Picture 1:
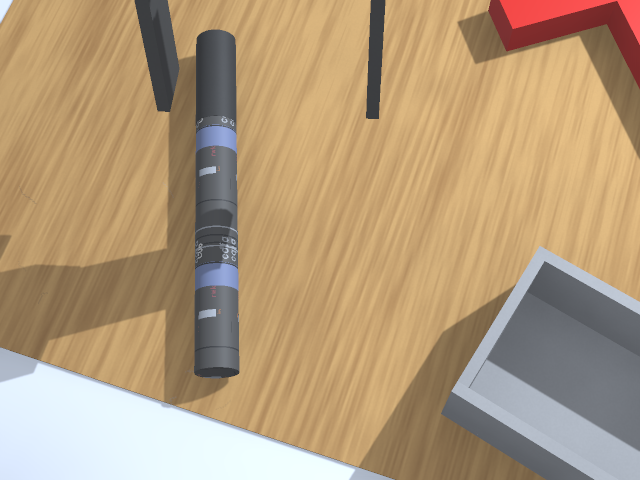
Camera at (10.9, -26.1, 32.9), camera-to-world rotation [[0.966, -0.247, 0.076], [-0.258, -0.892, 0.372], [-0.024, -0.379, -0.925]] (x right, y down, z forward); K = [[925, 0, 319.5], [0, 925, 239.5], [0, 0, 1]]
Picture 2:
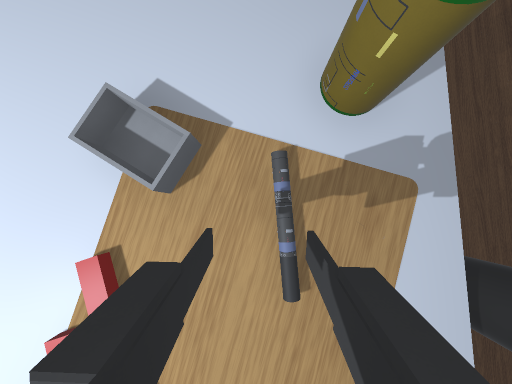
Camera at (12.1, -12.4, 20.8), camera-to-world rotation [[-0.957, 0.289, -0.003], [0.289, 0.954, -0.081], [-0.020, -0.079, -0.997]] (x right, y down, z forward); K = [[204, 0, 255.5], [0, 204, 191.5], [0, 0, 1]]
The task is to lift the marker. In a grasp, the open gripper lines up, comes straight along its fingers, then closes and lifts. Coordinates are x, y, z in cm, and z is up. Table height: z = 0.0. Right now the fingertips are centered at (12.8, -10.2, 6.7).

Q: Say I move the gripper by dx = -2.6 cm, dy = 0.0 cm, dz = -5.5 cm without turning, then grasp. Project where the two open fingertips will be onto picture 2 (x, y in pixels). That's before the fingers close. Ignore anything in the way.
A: (252, 224) and (318, 225)

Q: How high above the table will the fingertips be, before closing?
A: 1.2 cm

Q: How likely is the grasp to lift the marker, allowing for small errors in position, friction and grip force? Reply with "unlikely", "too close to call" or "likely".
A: too close to call
